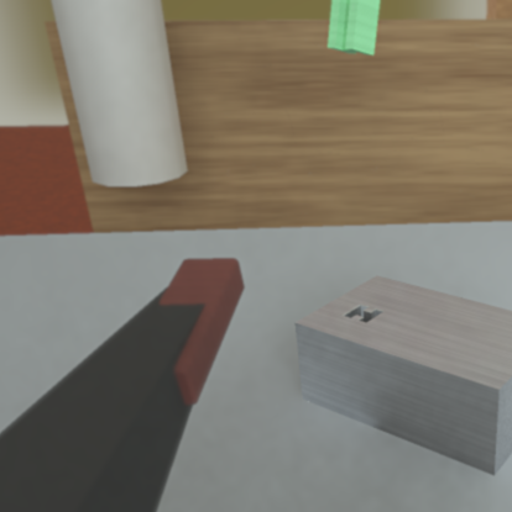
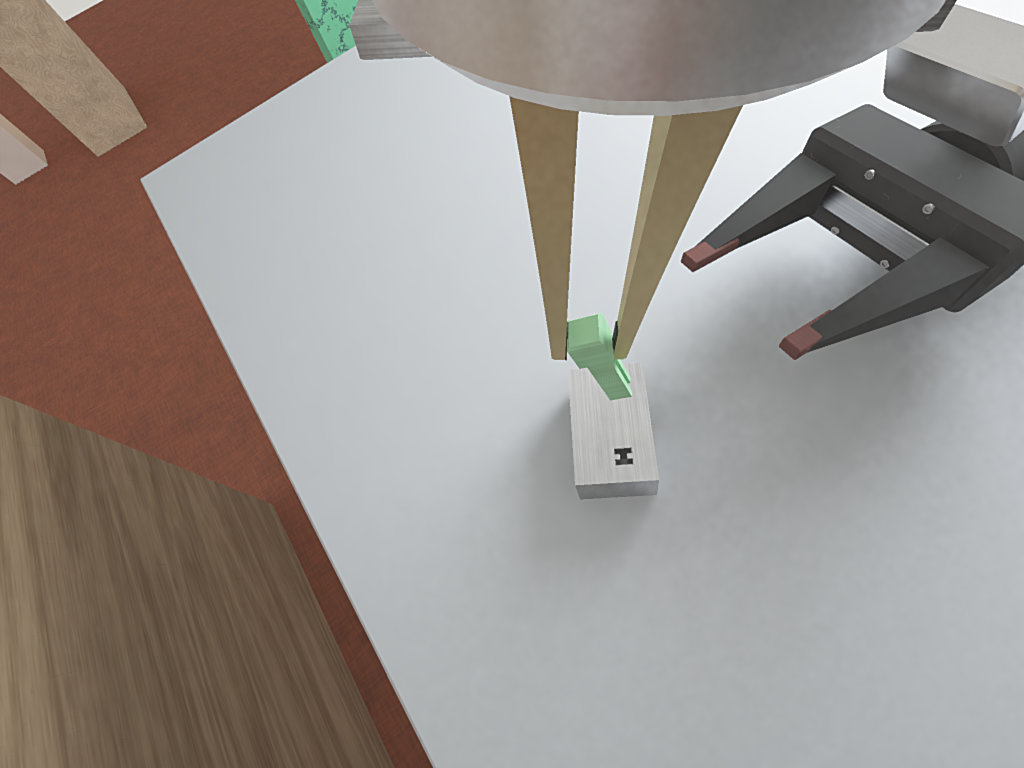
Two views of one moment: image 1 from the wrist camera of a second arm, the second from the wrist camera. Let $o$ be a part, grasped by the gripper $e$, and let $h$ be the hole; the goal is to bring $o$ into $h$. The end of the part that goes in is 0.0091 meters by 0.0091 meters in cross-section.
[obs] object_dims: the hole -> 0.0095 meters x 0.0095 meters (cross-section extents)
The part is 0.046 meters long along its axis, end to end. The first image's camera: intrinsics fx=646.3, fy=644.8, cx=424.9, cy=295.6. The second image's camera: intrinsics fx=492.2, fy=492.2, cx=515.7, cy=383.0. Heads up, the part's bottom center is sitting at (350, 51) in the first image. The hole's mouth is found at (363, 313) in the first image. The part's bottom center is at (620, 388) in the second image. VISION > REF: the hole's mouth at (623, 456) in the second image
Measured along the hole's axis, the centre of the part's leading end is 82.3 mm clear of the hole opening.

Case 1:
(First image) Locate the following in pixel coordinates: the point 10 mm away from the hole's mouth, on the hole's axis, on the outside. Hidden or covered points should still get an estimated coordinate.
(362, 285)
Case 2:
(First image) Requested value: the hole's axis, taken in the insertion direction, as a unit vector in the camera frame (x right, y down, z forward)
[0.00, 0.90, 0.43]
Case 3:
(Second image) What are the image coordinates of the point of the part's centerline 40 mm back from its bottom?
(589, 339)
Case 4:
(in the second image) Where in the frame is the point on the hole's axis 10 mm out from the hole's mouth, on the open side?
(623, 449)
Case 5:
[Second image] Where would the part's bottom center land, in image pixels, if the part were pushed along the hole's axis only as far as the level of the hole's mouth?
(623, 456)
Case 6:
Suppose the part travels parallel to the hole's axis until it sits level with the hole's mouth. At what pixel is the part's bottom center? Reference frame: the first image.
(363, 313)
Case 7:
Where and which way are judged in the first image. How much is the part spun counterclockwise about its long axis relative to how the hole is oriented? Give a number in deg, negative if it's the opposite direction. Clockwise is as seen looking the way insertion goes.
-2
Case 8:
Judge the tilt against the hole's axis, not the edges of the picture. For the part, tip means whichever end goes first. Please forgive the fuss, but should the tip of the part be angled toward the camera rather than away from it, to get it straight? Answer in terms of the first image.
No
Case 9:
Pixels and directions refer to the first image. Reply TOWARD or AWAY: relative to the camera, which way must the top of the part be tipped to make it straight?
TOWARD
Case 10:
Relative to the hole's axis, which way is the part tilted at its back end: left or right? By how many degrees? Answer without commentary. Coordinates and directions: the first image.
right, 9 degrees
